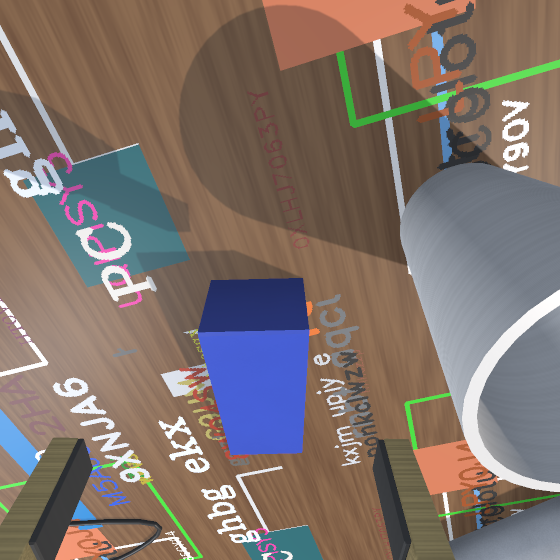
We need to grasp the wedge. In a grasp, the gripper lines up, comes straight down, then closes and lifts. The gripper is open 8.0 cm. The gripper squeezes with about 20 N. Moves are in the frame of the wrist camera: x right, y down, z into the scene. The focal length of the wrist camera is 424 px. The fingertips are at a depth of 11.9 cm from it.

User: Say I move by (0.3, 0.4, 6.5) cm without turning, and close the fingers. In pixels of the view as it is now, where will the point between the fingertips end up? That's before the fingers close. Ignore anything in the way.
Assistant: (257, 402)

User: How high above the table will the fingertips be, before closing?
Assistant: 3.9 cm

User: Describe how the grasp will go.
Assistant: The fingers miss it, and close on air.

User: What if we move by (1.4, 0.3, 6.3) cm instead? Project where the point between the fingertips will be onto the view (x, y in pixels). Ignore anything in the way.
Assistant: (283, 399)

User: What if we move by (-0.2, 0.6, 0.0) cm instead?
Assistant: (224, 476)
